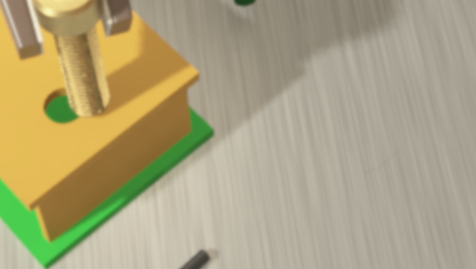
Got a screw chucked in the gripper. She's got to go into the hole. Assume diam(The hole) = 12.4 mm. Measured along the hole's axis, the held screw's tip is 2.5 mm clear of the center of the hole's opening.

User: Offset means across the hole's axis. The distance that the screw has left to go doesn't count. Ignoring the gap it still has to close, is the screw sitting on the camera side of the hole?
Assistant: Yes
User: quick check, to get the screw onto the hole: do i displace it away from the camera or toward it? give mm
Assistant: away from the camera, 2 mm
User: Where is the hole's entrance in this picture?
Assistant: [64, 105]
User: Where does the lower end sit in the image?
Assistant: [89, 100]
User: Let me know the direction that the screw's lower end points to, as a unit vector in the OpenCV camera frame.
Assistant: [0.11, 0.58, 0.80]
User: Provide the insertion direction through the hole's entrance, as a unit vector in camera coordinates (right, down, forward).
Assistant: [0.11, 0.58, 0.80]
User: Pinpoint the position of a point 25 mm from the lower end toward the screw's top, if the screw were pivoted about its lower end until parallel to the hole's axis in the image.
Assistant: [79, 54]
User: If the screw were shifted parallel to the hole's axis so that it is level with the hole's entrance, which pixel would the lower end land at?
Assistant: [90, 105]
